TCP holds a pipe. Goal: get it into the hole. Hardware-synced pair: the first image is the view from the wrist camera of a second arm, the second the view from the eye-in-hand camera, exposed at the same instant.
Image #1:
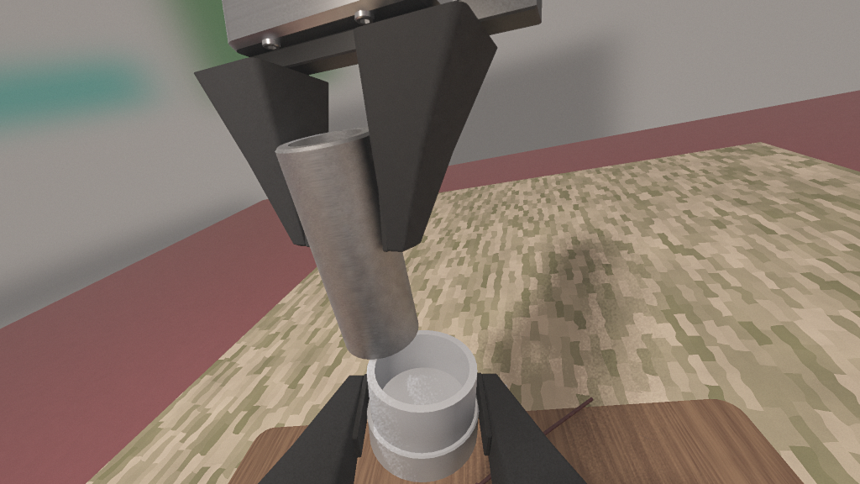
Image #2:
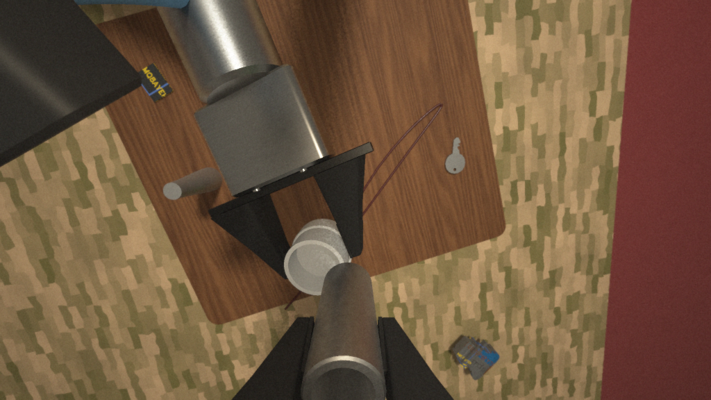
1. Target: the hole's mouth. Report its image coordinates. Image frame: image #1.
(422, 365)

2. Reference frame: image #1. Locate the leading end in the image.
(382, 330)

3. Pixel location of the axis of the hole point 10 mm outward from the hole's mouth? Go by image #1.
(421, 342)

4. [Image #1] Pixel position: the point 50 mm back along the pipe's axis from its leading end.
(348, 216)

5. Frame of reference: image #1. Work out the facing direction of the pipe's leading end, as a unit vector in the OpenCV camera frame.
[0.16, 0.88, 0.44]

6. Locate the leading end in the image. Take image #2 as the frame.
(347, 284)

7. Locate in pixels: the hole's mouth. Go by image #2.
(314, 268)

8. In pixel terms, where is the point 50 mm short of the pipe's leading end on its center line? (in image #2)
(345, 342)

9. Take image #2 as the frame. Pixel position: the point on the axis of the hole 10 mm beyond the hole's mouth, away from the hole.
(310, 277)

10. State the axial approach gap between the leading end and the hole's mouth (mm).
3 mm

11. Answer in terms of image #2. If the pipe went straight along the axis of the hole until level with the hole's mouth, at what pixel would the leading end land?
(348, 282)

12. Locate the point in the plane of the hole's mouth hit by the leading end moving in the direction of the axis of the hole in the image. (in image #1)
(382, 336)

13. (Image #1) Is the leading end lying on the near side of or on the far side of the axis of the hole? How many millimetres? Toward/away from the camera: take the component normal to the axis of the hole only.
Far side, 18 mm

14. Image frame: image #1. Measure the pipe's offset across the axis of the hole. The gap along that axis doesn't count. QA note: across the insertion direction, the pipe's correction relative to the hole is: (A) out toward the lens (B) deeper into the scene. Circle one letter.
A

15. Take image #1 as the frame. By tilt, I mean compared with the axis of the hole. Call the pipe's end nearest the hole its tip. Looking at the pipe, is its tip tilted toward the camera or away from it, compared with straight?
away

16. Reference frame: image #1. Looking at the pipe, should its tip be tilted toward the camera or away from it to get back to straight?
toward

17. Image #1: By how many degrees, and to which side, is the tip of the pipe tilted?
9° to the right
